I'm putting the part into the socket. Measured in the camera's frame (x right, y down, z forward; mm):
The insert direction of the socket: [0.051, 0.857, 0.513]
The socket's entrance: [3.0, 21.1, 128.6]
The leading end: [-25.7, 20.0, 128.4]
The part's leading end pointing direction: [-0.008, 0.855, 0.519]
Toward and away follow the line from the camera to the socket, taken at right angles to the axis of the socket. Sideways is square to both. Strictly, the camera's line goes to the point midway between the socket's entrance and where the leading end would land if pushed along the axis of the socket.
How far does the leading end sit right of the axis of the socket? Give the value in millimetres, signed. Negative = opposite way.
-28.2
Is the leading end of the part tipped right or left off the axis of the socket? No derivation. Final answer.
Left
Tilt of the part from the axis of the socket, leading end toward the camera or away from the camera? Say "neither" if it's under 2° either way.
neither
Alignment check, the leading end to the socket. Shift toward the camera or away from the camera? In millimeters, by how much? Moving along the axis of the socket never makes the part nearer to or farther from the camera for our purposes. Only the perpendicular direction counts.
4.9 mm toward
